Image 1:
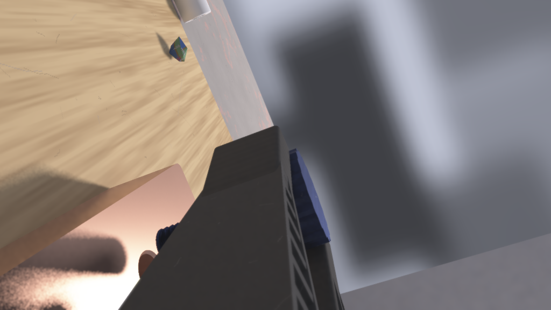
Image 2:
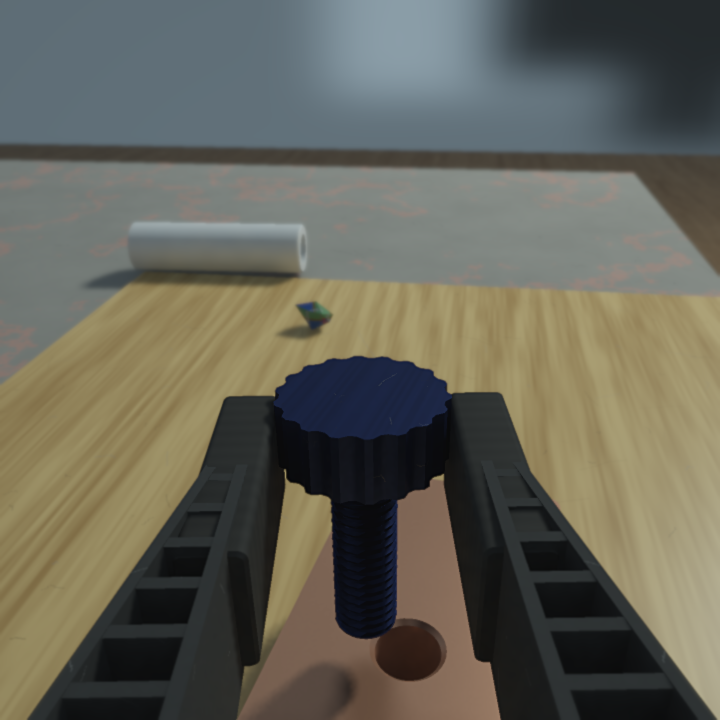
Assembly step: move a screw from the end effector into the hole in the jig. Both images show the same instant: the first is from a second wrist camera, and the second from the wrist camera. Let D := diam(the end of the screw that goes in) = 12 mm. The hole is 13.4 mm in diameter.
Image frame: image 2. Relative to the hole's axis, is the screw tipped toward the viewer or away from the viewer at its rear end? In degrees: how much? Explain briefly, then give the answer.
If it were straight, the screw would be seen about 43° from end-on
It's seen about 45° from end-on
Its rear end leans 45 - 43 = 2° away from the viewer, so its leading end points toward the viewer
Final answer: away, 2°
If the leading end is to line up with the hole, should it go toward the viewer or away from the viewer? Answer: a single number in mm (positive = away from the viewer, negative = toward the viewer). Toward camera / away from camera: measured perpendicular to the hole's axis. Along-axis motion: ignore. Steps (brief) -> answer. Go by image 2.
Image 2: leading end at (366, 616), hole at (407, 648)
Image 1: leading end at (165, 247), hole at (152, 273)
Let g be the gap along the axis, d the offset away from image 2's camera, and s the offset to the right in image 2
s ≈ -8.2 mm
In image 2 it looks 5.2 mm out along the axis: 0.65 g + 0.76 d + 0.03 s = 5.2
In image 1 it looks 5.5 mm out along the axis: 0.86 g + 0.42 d + 0.28 s = 5.5
Solving: g = 9.6 mm, d = -1.0 mm
Final answer: 1.0
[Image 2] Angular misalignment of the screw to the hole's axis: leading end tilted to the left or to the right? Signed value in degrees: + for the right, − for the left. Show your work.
Leading end at (366, 616)
30 mm back along its center line: (363, 488)
If it were straight, that would be at (364, 491)
The difference has a component of 0.3 px to the left
At about 5.77 px/mm, that's 0.3 / 5.77 = 0.1 mm
Its rear end leans asin(0.1 / 30) = 0° that way
Final answer: 0
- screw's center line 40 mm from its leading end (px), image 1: (285, 204)
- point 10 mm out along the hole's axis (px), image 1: (179, 264)
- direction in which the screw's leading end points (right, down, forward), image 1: [-0.93, 0.35, 0.13]
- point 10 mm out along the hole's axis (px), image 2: (408, 612)
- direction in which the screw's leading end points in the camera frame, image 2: [0.01, 0.90, 0.43]
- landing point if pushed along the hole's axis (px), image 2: (366, 651)
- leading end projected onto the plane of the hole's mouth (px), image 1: (138, 256)
